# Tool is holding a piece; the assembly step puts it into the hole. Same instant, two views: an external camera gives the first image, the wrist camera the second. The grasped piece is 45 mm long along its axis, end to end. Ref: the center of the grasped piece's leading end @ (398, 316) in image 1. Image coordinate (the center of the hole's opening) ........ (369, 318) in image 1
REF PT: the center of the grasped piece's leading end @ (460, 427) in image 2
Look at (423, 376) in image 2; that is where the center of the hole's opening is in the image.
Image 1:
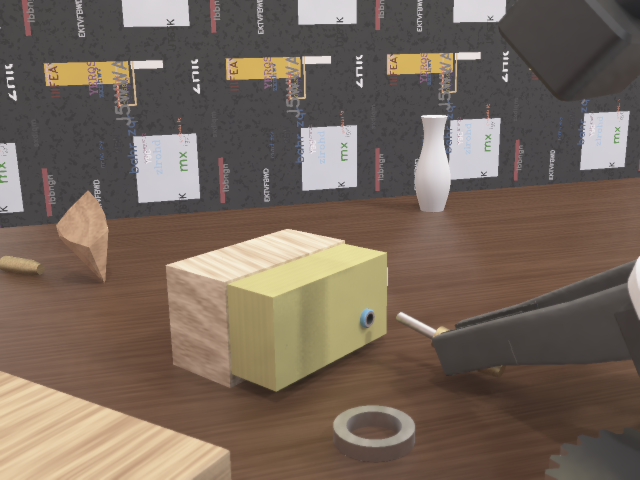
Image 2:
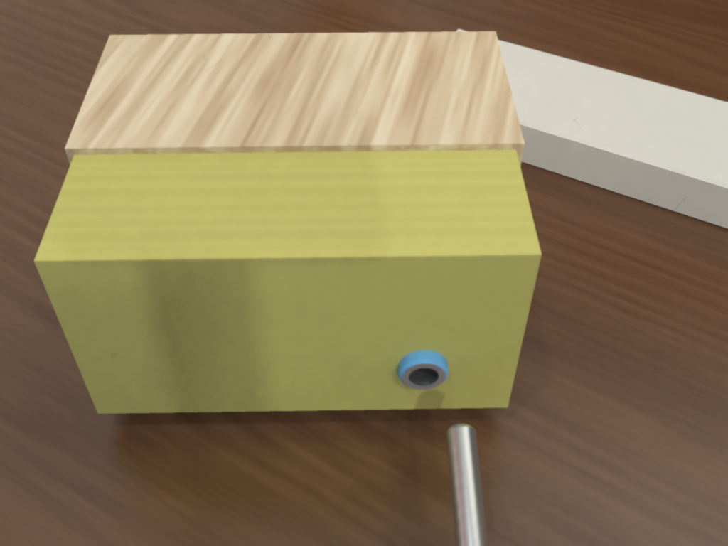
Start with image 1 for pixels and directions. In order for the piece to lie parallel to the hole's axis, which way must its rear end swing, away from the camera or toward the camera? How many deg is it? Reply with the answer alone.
toward, 6°
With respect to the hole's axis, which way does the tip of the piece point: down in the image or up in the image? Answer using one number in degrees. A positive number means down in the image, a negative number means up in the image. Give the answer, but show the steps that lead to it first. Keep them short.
Tip at (398, 316)
30 mm back along its center line: (465, 351)
If it were straight, that would be at (467, 334)
The difference has a component of 16.7 px down in the image
At about 2.79 px/mm, that's 16.7 / 2.79 = 6.0 mm
Its rear end leans asin(6.0 / 30) = 12° that way, so its tip points up in the image
=> -12
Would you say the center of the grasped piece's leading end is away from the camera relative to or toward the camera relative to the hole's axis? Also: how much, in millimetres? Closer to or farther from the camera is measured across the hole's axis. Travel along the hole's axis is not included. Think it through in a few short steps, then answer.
Image 1: tip at (398, 316), hole at (369, 318)
Image 2: tip at (460, 427), hole at (423, 376)
Let g be the gap along the axis, d the offset away from image 1's camera, and s the offset downward in image 1
s ≈ -4.0 mm
In image 1 it looks 10.2 mm out along the axis: 0.83 g + 0.55 d = 10.2
In image 2 it looks 4.4 mm across the axis (right is positive): 0.85 d - 0.52 s = 4.4
Solving: g = 10.5 mm, d = 2.7 mm
=> away, 2.7 mm
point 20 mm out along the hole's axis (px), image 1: (413, 331)
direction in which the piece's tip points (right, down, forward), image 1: [-0.75, -0.37, 0.54]
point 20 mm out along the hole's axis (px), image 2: (434, 500)
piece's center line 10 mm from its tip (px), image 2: (467, 500)
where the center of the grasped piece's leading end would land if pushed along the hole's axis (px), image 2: (453, 366)
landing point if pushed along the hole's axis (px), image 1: (376, 310)
